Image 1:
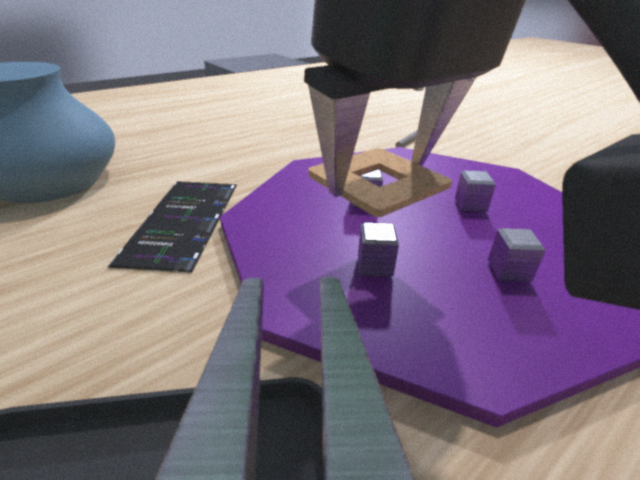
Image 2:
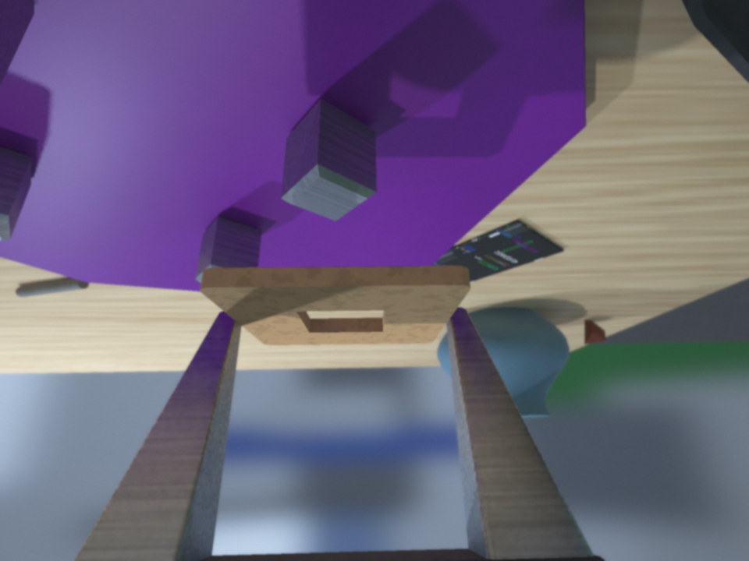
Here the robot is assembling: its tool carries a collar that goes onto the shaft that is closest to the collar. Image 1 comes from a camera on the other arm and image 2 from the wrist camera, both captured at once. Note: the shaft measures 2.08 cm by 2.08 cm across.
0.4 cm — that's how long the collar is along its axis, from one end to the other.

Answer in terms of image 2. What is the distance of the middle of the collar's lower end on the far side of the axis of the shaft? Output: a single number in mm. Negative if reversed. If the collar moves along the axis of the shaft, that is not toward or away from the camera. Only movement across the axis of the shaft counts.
0.4

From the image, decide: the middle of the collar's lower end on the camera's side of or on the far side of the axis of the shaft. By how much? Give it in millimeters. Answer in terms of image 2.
far side, 0.4 mm

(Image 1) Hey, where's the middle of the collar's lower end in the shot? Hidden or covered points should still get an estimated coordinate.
(378, 181)

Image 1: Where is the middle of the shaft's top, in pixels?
(379, 231)

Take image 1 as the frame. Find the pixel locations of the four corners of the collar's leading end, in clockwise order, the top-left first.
(306, 175), (378, 154), (452, 187), (378, 219)

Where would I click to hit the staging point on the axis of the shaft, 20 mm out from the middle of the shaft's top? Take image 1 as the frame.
(383, 201)

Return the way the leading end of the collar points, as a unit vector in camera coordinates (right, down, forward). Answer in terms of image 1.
[-0.03, 0.82, 0.57]

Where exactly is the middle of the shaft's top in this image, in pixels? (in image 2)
(328, 200)

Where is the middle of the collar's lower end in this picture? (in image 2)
(344, 306)

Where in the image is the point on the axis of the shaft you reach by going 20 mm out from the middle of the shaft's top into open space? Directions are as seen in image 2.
(326, 261)

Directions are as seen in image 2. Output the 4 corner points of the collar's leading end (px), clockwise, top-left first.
(198, 267), (471, 264), (431, 330), (266, 332)

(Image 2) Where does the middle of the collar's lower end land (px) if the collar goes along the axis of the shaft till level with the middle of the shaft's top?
(345, 202)

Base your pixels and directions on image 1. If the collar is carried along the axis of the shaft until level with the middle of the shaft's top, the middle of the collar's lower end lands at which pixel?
(372, 233)

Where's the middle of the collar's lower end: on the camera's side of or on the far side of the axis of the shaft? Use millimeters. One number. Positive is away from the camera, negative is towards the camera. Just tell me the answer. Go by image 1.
-3.3

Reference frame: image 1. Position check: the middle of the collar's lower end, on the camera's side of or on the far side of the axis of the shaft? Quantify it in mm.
camera's side, 3.3 mm
